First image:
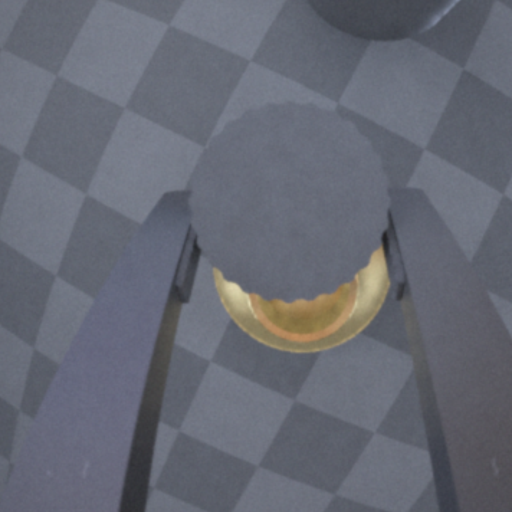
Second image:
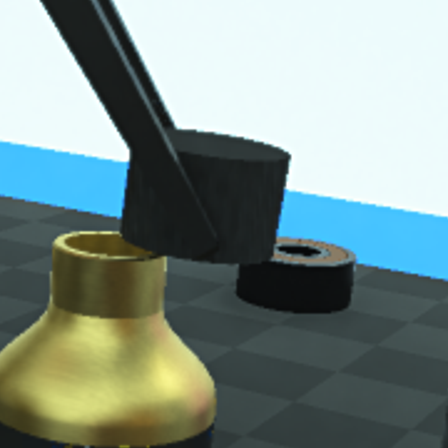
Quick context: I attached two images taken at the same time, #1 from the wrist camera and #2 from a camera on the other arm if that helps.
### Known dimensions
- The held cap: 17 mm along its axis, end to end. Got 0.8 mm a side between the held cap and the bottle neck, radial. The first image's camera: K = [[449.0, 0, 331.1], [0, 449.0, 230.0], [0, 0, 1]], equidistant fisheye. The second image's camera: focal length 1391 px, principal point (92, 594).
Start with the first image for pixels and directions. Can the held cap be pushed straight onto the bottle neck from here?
No. Tilt the held cap's rear end 3 deg toward the bottom of the picture, pivoting on its leading end. Move the held cap 2 mm to the right and 15 mm toward the bottom of the picture. Then guide it straight on.
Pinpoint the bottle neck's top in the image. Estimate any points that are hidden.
(302, 289)
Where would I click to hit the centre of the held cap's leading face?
(292, 204)
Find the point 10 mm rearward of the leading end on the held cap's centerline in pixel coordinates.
(290, 202)
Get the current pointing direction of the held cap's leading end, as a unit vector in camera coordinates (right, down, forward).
[-0.05, -0.03, 1.00]
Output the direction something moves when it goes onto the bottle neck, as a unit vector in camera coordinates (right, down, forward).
[-0.06, -0.08, 0.99]
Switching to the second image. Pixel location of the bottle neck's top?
(110, 244)
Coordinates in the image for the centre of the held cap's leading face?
(196, 243)
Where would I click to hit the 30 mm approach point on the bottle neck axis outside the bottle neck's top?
(123, 66)
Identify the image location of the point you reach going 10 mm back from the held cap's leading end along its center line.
(205, 187)
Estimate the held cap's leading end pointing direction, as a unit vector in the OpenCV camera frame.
[-0.12, 0.88, 0.45]
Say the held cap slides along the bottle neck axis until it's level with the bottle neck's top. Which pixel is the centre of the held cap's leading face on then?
(195, 249)
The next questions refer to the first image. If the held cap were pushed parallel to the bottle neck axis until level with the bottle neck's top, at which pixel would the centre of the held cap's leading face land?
(293, 204)
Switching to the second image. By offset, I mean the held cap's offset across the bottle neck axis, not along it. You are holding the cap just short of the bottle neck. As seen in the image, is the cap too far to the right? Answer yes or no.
Yes
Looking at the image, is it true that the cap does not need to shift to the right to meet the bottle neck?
Yes
